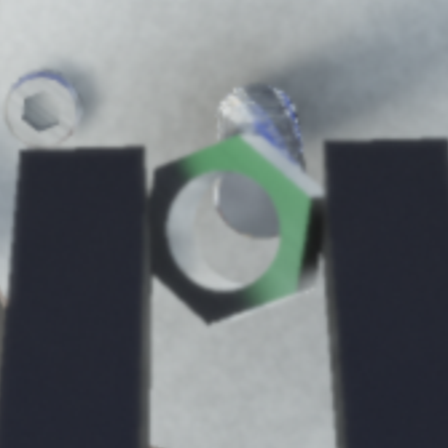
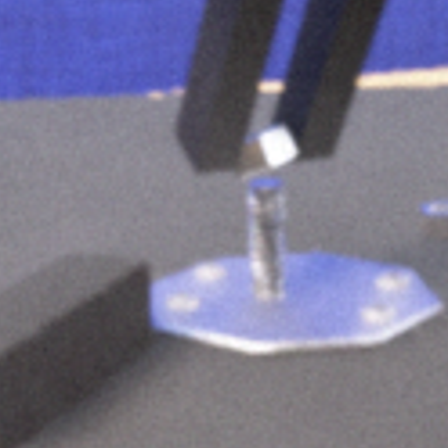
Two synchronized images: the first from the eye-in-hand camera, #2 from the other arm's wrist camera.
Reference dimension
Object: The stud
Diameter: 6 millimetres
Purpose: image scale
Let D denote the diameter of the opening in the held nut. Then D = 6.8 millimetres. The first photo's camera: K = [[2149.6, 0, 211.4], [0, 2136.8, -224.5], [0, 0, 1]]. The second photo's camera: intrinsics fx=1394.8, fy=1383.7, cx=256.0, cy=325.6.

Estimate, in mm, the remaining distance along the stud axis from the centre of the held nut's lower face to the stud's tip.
3 mm

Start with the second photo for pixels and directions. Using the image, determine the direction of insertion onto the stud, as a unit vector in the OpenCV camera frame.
[0.02, 0.94, 0.33]

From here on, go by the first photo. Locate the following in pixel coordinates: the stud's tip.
(261, 194)

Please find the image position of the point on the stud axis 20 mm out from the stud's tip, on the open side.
(268, 293)

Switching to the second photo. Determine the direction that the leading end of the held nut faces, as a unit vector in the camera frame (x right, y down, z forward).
[0.37, 0.90, 0.22]

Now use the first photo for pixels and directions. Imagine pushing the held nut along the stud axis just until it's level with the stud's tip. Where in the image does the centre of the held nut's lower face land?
(247, 213)

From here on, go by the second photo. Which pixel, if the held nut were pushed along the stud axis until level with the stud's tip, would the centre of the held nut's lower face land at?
(264, 184)

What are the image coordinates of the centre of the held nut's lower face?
(264, 166)

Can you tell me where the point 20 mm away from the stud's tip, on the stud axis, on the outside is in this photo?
(264, 61)

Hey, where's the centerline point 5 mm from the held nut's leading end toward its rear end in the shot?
(253, 137)

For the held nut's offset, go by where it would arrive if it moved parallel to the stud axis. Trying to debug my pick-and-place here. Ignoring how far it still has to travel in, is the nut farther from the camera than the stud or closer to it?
Closer

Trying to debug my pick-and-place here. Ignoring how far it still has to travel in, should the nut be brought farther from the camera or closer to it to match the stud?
Farther

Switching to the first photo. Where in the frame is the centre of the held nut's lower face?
(247, 227)

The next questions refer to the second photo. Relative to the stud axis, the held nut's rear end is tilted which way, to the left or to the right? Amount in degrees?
left, 21°

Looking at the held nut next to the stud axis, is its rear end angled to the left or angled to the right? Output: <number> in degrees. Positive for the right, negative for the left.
-21

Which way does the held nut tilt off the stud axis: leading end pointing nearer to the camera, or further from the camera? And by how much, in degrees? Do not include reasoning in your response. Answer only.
nearer, 6°

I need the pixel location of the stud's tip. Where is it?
(266, 182)

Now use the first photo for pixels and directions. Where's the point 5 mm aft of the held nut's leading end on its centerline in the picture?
(224, 229)

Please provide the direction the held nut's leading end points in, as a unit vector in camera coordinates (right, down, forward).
[0.29, 0.17, 0.94]
